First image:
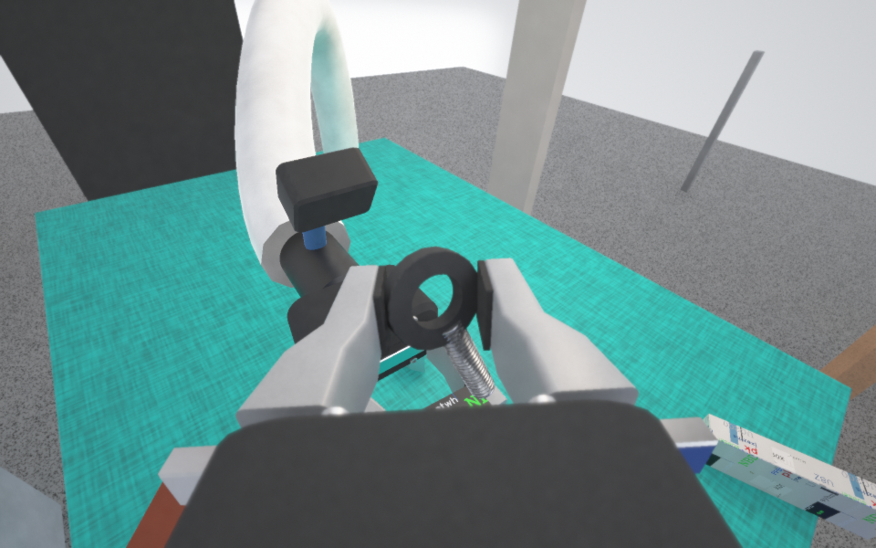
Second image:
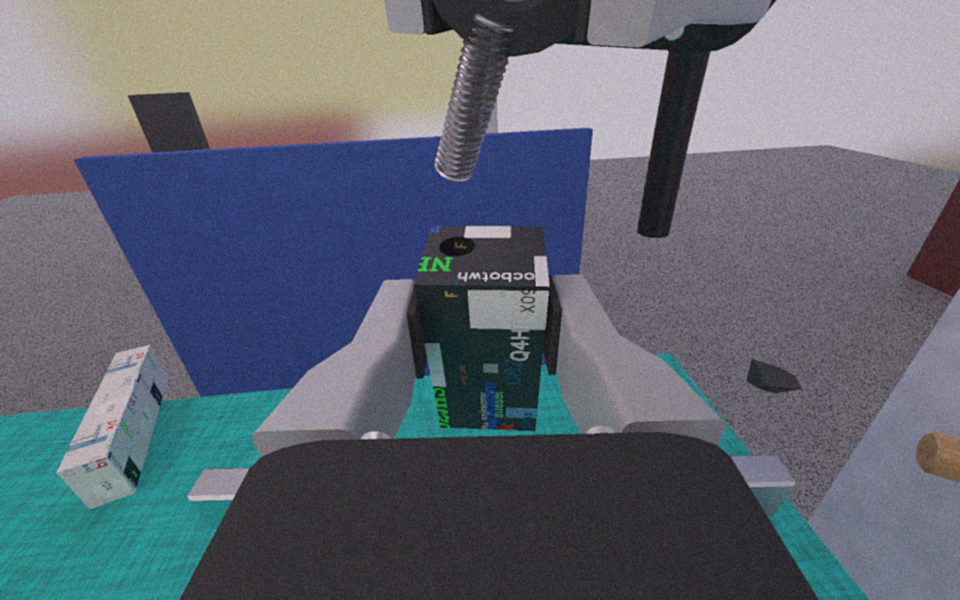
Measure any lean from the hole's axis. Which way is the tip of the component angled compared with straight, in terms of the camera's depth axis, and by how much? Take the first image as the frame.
Away from the camera, 4.5°
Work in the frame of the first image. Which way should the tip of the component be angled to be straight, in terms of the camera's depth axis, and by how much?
Toward the camera, 4.5°
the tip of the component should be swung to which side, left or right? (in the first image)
left
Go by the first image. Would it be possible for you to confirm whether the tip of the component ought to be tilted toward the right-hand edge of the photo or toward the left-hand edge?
It ought to be tilted toward the left-hand edge.
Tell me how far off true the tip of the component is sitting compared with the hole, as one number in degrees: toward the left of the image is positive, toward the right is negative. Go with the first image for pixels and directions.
-21.3°
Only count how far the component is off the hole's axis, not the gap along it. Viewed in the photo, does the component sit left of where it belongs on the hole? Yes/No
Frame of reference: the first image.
No
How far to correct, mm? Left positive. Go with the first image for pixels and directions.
1.0 mm
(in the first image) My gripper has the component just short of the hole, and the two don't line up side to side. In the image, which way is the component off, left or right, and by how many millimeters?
Right, 1.0 mm
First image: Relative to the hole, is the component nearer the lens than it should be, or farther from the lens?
Nearer
